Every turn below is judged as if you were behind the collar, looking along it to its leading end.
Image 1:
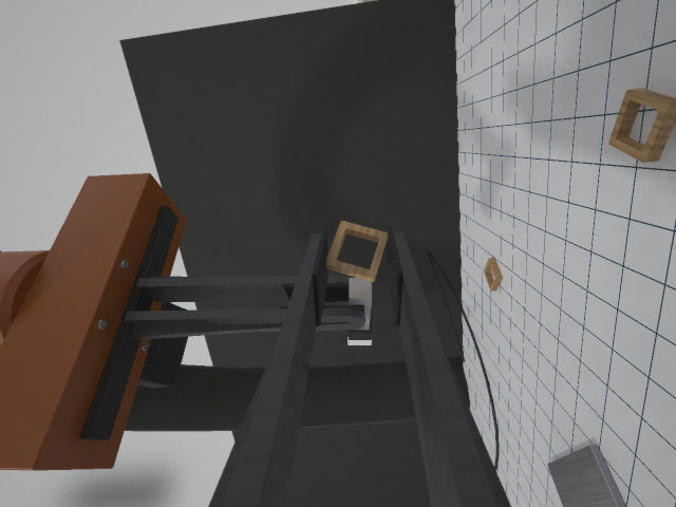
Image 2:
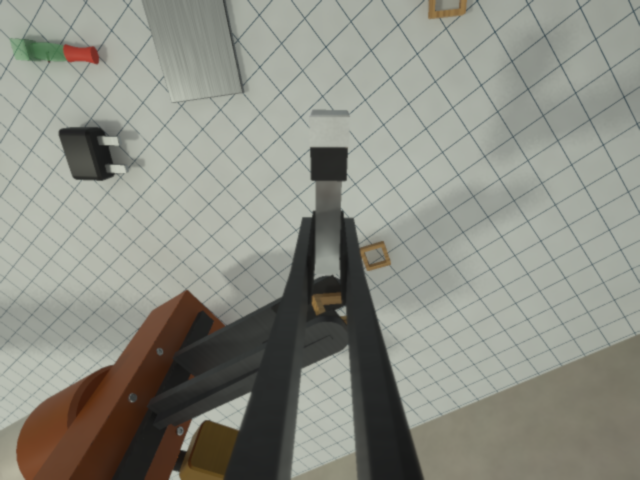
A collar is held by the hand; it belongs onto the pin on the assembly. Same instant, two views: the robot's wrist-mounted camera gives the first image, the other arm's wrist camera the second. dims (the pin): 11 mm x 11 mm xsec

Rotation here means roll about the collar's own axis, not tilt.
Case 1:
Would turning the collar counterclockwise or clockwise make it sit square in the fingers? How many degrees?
counterclockwise, 17.7°
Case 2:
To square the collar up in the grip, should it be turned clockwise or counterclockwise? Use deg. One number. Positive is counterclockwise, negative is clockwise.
17.7
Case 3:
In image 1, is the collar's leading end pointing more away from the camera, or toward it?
away
